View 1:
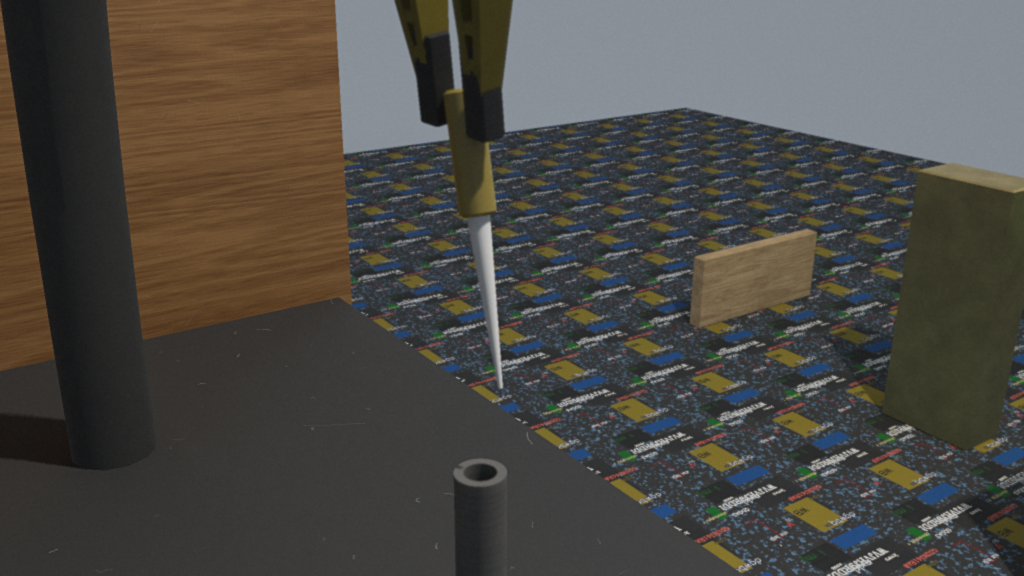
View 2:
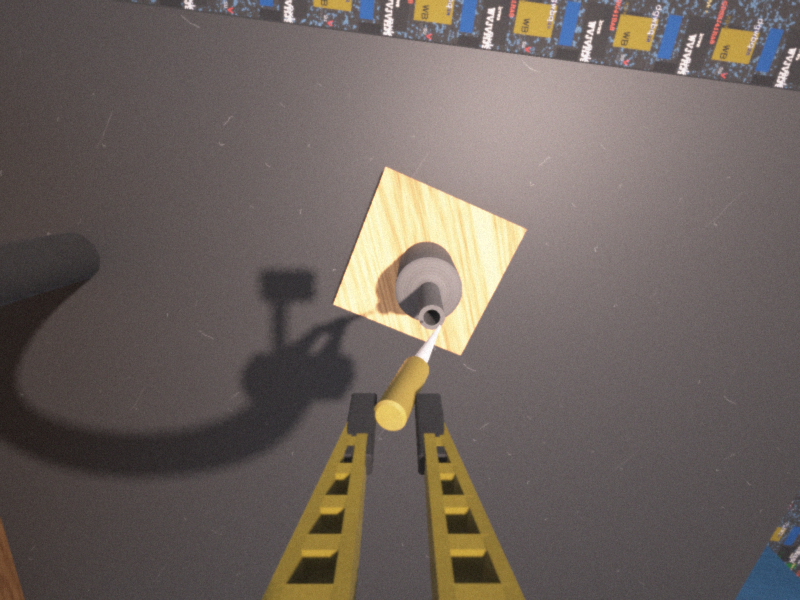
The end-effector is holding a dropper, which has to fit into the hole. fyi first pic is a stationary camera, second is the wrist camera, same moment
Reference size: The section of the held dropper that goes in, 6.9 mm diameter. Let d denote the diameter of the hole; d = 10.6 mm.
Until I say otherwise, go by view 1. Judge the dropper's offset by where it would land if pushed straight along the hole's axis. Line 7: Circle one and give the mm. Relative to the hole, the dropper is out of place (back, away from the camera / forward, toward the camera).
Back, away from the camera, 2 mm

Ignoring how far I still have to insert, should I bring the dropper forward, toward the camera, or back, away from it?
I should bring it forward.

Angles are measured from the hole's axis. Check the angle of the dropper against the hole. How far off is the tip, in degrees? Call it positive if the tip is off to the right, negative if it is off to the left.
+7°

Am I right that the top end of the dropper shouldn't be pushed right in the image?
No

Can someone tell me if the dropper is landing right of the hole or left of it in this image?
It's landing right of it.

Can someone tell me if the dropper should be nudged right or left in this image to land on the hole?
It should be nudged left.

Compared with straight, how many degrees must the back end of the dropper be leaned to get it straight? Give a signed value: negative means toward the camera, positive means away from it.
-12°

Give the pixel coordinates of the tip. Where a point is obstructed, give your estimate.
(500, 387)

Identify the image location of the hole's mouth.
(480, 472)

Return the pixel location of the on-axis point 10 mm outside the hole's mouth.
(480, 443)

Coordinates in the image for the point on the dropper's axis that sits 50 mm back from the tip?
(479, 224)

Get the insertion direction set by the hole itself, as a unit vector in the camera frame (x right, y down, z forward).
[0.00, 0.94, 0.35]

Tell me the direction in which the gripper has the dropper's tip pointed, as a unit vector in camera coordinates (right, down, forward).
[0.12, 0.98, 0.14]

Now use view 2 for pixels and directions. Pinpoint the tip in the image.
(439, 326)

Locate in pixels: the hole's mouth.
(431, 317)

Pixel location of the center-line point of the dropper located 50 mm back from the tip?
(417, 365)

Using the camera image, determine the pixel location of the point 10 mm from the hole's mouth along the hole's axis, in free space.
(432, 323)

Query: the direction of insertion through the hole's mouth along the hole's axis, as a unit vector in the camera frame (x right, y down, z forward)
[0.03, -0.31, 0.95]

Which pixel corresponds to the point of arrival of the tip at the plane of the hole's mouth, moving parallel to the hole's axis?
(436, 308)

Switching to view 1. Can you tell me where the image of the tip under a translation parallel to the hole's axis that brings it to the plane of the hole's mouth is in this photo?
(500, 469)
